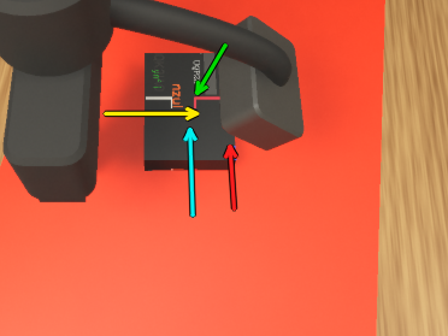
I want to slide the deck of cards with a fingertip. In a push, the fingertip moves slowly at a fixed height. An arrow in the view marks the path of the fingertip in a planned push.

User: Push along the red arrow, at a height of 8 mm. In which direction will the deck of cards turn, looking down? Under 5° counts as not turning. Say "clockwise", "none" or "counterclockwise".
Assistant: counterclockwise
